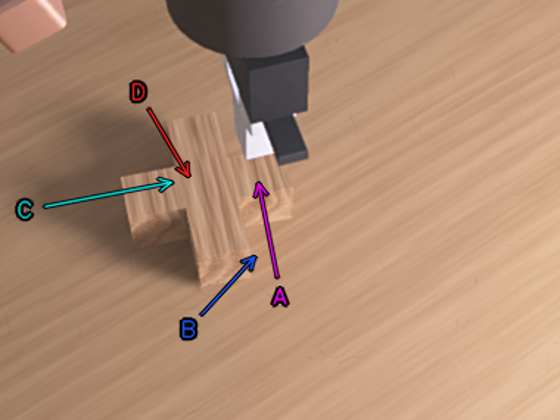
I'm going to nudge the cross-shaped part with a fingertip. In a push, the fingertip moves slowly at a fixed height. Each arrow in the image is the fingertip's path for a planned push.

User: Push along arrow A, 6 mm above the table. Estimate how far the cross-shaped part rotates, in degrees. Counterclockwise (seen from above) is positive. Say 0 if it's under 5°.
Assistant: 31
